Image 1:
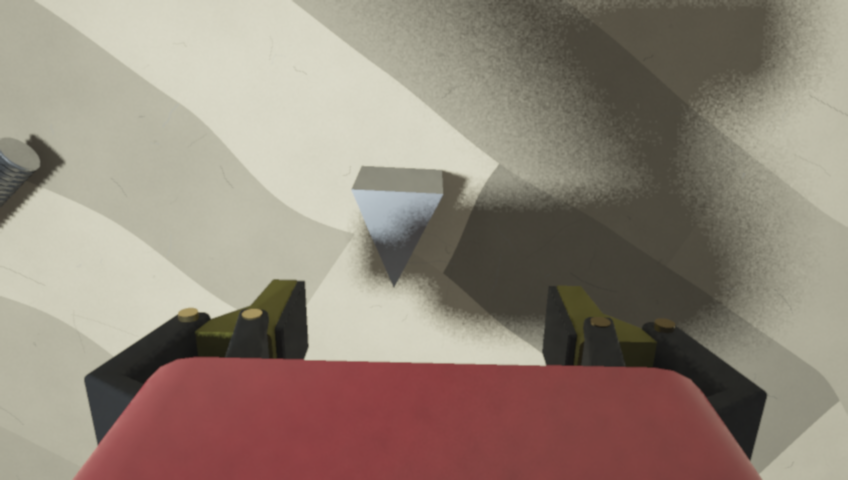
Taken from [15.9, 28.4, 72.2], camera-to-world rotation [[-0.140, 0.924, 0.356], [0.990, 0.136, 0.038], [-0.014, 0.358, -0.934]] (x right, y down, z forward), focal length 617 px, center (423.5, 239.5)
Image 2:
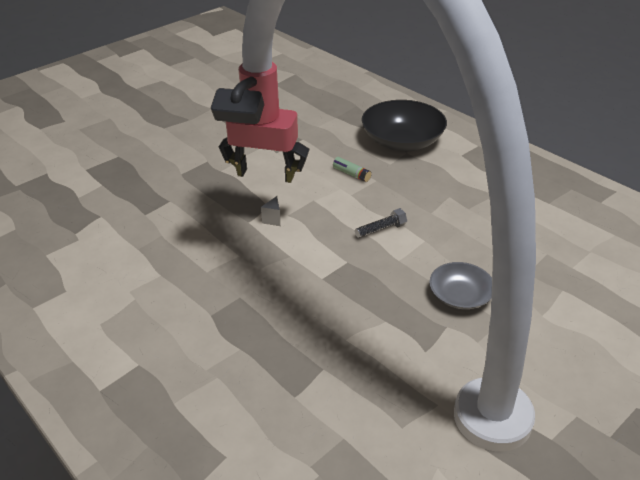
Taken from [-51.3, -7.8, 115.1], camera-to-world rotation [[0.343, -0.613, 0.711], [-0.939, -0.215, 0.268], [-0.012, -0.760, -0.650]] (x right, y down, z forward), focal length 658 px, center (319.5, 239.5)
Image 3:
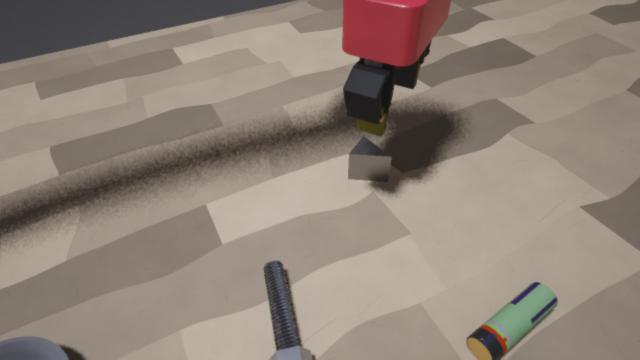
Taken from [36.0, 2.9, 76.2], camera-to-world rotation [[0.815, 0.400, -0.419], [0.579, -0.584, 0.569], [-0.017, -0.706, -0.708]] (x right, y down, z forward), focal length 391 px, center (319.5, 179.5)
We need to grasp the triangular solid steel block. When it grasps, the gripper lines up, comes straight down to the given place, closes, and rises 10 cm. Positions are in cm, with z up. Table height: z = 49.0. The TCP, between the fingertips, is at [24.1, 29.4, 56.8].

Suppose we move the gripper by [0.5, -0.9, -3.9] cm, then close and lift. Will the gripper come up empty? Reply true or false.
true

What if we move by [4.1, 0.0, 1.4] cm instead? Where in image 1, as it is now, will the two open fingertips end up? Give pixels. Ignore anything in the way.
[287, 463] and [523, 469]

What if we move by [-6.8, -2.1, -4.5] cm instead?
[283, 45] and [499, 49]

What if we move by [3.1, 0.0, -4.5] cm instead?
[324, 330] and [506, 334]

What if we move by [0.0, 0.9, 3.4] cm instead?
[320, 387] and [609, 394]

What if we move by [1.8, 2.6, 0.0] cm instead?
[392, 378] and [620, 383]

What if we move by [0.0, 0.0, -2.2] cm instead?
[322, 281] and [534, 286]
